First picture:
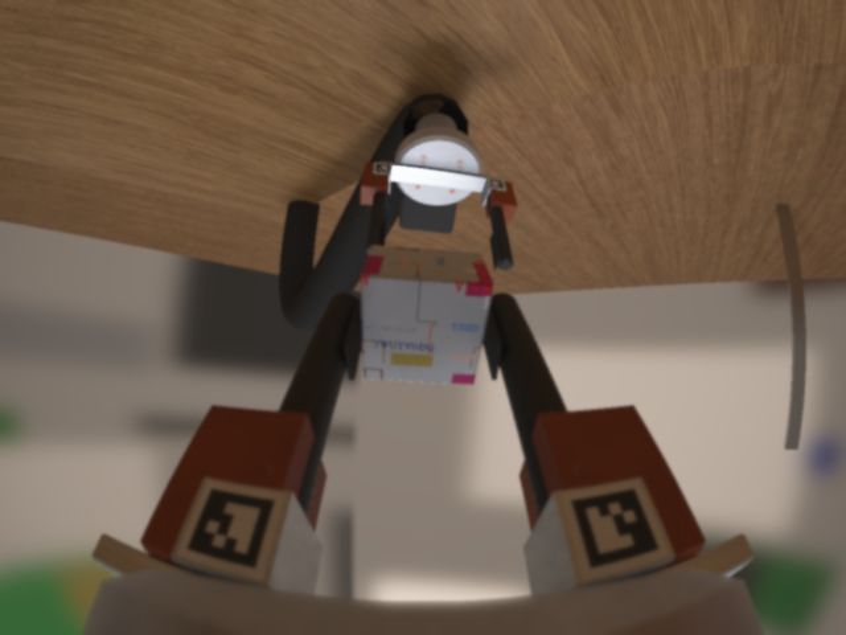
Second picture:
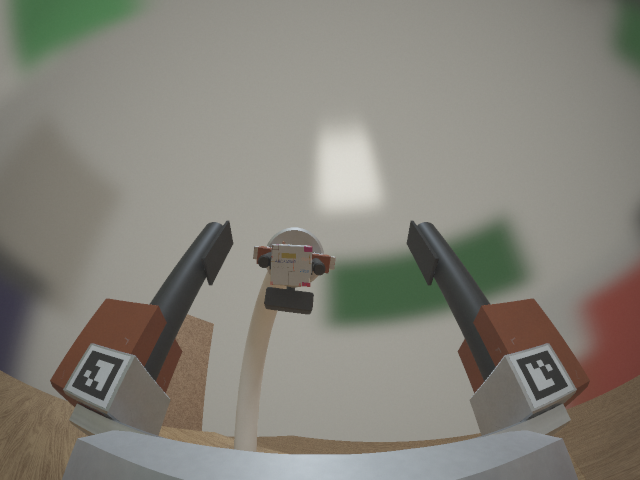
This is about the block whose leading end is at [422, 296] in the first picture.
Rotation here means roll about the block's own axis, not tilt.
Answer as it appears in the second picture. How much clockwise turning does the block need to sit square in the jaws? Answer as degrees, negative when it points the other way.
4
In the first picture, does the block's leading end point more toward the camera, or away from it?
Away
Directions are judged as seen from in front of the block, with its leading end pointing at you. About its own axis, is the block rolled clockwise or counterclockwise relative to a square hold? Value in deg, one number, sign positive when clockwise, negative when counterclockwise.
-4
